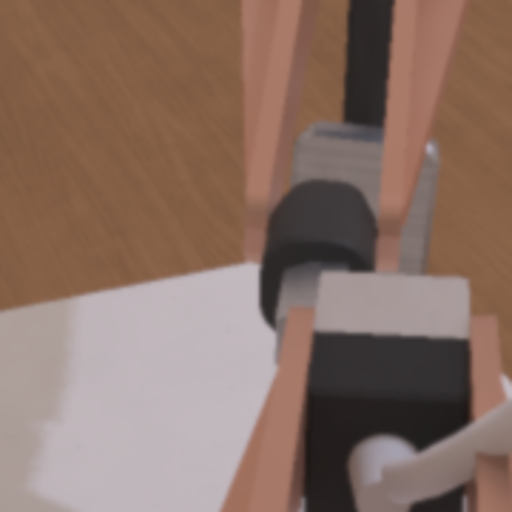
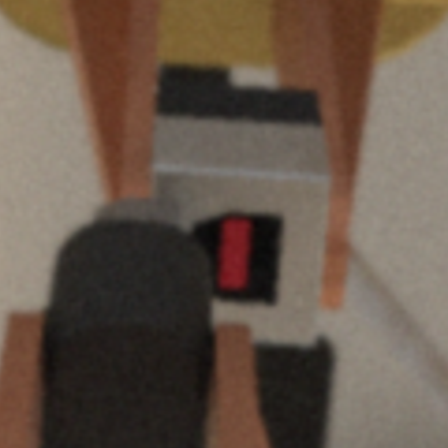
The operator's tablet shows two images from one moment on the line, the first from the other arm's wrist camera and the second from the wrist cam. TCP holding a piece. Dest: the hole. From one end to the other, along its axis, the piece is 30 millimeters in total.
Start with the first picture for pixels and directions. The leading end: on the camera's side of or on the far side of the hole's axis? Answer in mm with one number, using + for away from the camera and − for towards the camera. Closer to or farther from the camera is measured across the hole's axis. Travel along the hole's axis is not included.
1.7

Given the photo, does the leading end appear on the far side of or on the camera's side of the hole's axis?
Far side

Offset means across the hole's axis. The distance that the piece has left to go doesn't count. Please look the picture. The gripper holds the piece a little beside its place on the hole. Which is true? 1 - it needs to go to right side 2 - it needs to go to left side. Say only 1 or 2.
1

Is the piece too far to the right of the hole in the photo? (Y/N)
N

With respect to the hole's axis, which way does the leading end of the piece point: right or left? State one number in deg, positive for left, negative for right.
0

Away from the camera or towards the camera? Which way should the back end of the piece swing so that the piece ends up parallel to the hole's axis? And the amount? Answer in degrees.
0°
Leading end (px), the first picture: (308, 345)
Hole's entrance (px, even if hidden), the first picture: (391, 339)
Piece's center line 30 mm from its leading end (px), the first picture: (325, 222)
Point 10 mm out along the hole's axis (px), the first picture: (393, 294)
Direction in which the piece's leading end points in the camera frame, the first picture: [-0.02, 0.40, -0.92]
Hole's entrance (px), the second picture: (235, 257)
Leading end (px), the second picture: (135, 238)
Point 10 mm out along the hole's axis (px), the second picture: (236, 304)
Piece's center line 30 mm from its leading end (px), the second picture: (125, 390)
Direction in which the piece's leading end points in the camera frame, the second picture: [0.04, -0.31, 0.95]
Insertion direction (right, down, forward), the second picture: [0.04, -0.31, 0.95]
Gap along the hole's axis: 0.1 mm
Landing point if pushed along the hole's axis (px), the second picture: (135, 237)
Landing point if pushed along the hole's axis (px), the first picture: (308, 346)
